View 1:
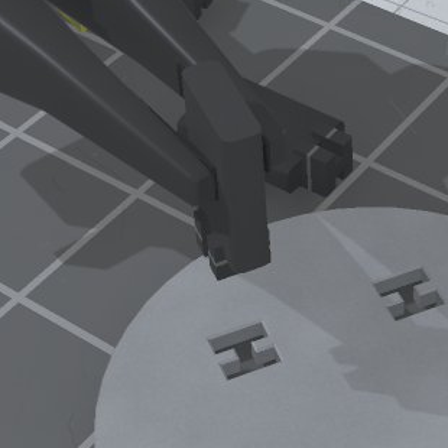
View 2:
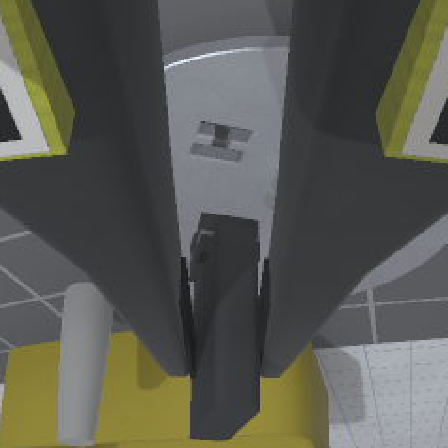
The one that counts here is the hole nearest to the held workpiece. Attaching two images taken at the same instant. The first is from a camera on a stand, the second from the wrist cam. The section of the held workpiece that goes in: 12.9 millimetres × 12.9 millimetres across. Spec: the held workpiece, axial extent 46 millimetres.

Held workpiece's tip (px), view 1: (233, 254)
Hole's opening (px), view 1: (245, 348)
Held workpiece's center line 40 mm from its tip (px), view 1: (222, 120)
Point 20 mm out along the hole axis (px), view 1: (240, 291)
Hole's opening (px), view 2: (221, 144)
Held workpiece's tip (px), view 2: (223, 231)
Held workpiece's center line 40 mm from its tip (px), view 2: (222, 397)
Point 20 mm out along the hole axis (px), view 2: (220, 203)
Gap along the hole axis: 29.7 mm
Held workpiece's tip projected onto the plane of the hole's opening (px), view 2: (223, 137)
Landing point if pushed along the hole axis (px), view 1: (241, 341)

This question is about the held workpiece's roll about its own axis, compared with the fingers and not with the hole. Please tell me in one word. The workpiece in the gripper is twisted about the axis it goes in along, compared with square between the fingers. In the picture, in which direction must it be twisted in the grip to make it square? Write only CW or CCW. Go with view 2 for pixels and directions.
CCW

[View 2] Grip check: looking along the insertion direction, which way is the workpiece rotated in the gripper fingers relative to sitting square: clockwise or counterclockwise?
Clockwise

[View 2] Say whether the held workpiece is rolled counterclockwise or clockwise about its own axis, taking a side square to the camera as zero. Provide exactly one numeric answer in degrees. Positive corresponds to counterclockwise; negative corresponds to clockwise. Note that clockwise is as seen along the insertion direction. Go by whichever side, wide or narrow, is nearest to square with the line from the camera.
-13

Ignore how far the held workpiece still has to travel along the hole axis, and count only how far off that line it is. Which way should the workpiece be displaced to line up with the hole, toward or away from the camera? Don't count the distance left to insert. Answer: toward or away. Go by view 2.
away

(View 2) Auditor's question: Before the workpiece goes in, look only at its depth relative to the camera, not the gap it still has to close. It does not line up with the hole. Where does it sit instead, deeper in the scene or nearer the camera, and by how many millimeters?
Nearer the camera, 2.4 mm

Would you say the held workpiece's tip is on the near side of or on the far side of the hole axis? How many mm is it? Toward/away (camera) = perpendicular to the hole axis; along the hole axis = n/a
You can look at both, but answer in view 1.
Far side, 2.5 mm

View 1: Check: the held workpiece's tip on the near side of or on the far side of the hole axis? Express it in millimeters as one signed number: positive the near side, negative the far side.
-2.5
